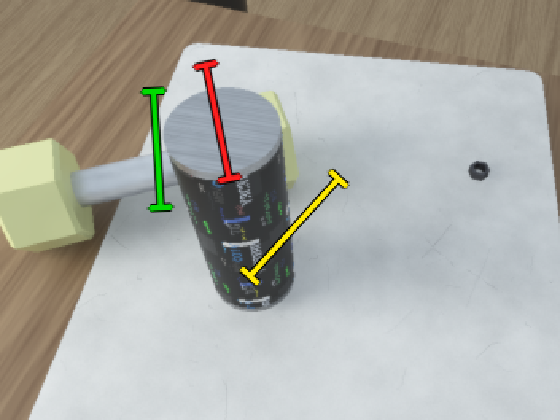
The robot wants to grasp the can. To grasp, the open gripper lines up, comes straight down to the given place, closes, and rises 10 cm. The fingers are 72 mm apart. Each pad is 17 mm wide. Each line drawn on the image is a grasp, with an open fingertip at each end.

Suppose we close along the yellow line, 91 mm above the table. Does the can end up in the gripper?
No.
